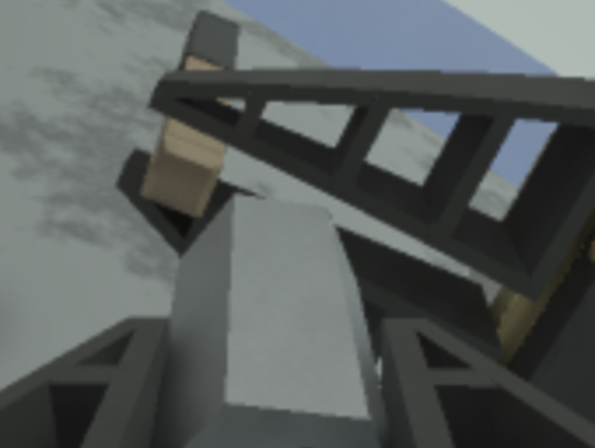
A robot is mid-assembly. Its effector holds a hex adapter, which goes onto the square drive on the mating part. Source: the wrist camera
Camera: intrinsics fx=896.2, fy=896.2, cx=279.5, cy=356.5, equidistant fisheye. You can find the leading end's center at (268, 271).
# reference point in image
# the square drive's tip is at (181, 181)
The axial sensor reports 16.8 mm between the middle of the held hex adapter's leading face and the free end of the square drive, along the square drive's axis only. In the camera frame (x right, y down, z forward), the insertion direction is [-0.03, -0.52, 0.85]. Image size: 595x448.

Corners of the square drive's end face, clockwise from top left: (165, 147), (217, 167), (196, 215), (145, 195)
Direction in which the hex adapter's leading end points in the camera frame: [-0.03, -0.52, 0.85]
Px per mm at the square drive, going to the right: 7.1
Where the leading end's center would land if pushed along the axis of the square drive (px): (266, 220)
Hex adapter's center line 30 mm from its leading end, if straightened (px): (274, 406)
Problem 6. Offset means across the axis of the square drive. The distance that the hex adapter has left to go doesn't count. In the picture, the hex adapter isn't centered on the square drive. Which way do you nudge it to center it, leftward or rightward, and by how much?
Leftward, 12.5 mm
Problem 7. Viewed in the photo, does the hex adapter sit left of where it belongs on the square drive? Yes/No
No
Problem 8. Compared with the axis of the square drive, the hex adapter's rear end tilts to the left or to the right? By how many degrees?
0°
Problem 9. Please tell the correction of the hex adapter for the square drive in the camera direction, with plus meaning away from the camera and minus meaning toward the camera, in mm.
-4.9 mm
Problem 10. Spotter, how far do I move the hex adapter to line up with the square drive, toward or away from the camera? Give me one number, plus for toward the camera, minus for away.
+4.9 mm
